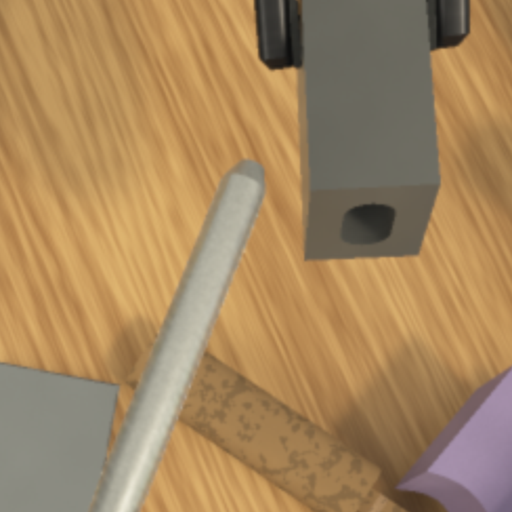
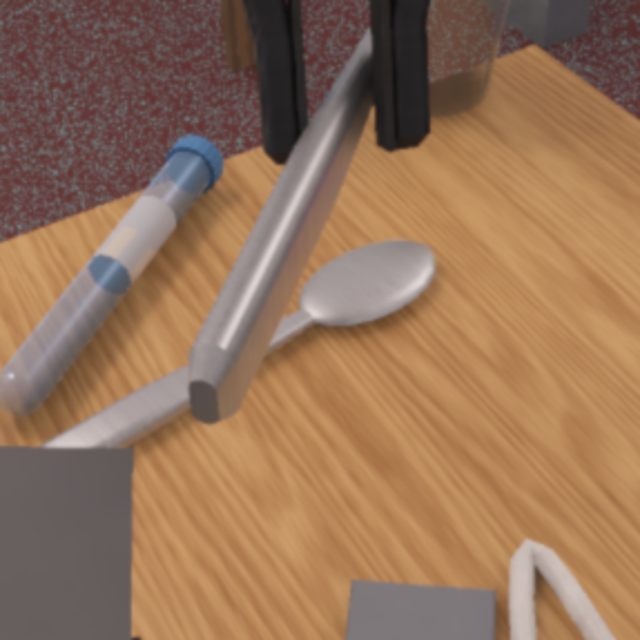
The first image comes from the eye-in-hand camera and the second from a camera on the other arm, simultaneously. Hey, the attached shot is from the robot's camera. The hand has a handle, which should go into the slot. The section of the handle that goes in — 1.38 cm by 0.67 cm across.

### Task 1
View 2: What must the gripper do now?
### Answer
Tilt the handle's back end 21° left, pivoting on its leading end. Turn it 8° counterclockwise, as seen from its back end. Move the handle 1.9 cm left and 2.2 cm to the far side. Then slide it straight in.
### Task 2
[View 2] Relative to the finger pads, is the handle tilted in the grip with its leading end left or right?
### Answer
Left
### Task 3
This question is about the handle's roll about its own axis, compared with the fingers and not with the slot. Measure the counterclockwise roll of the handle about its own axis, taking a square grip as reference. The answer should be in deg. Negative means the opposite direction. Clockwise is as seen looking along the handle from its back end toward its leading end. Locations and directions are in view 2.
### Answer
1
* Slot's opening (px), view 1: (367, 225)
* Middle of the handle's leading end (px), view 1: (249, 173)
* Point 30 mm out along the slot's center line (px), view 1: (377, 403)
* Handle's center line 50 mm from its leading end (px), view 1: (123, 488)
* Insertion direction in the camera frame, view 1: [0.01, -0.96, 0.28]
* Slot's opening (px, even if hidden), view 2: (65, 504)
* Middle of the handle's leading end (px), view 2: (203, 402)
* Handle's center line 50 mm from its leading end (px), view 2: (317, 171)
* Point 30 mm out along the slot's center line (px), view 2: (73, 353)
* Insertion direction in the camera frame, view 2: [-0.05, 0.81, -0.59]
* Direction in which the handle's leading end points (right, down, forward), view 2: [-0.41, 0.75, -0.52]
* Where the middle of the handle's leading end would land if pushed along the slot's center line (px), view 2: (204, 408)
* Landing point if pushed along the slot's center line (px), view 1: (249, 167)
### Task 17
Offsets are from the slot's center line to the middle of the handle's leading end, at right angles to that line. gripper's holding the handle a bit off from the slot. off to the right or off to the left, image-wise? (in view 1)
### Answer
to the left
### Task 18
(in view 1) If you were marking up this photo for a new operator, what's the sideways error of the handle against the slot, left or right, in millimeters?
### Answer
Left, 17 mm
